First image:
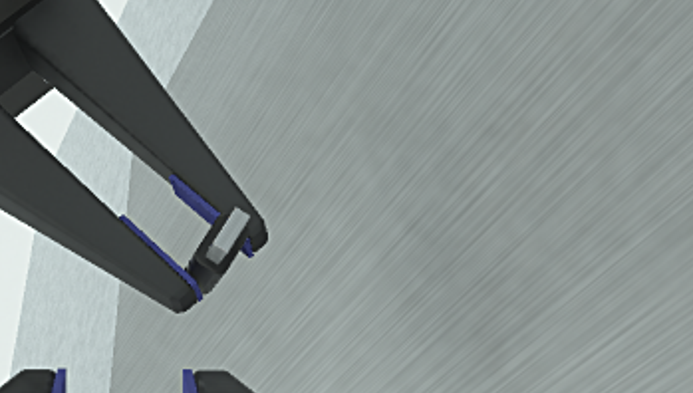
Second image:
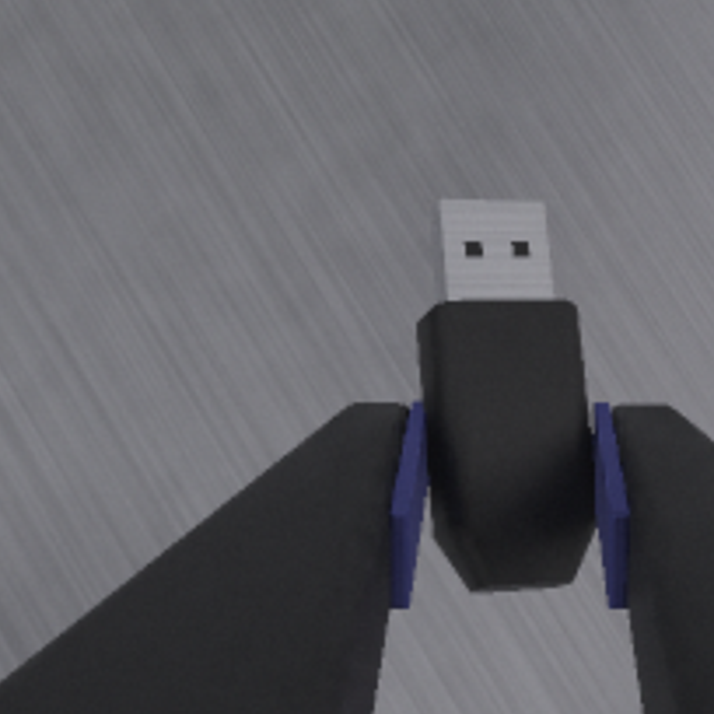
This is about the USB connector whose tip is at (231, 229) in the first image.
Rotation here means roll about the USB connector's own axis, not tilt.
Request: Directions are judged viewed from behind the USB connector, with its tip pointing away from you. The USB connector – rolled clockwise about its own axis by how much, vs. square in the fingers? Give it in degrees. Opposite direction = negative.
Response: 17

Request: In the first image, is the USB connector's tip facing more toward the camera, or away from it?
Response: Toward

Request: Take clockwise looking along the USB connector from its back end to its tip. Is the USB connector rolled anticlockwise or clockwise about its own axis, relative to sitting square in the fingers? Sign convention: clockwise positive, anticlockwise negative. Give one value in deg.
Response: 17

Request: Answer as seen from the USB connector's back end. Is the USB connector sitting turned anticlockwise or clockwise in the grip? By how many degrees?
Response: Clockwise, 17 deg

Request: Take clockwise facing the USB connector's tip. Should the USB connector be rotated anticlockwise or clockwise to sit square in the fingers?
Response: Clockwise
